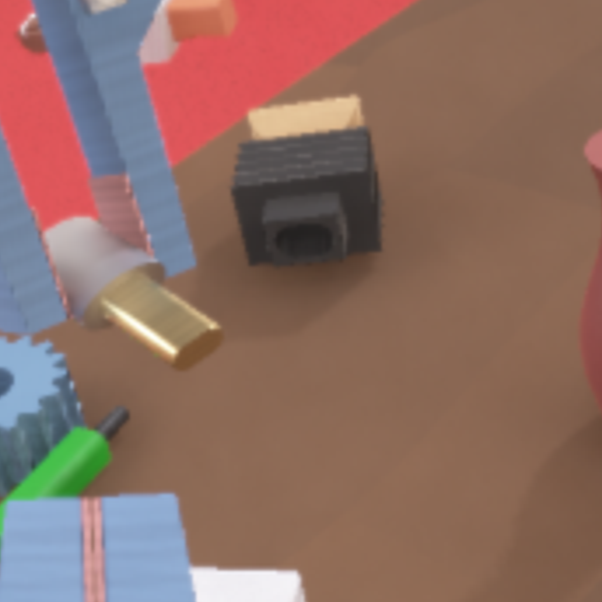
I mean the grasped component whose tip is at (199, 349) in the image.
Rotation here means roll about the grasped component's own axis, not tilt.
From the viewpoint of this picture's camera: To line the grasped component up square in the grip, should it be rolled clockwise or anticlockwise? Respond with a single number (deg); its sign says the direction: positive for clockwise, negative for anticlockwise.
13
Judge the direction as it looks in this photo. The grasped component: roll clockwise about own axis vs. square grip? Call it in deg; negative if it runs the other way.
-13
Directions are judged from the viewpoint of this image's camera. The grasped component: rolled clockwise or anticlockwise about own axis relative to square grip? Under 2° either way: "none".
anticlockwise
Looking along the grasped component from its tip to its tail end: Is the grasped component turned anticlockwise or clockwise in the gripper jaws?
anticlockwise
